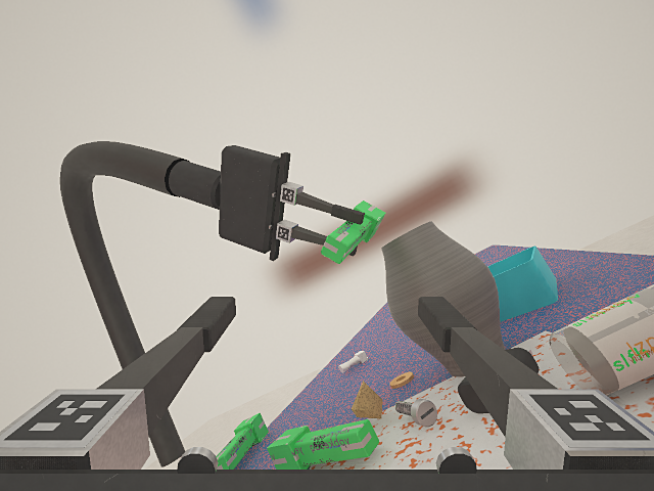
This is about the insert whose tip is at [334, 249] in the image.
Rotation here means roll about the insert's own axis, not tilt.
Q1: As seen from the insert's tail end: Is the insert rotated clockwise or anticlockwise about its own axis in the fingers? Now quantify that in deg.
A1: anticlockwise, 13.0 degrees

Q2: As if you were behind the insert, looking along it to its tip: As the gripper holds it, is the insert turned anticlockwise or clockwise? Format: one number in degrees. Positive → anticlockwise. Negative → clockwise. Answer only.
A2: 13.0
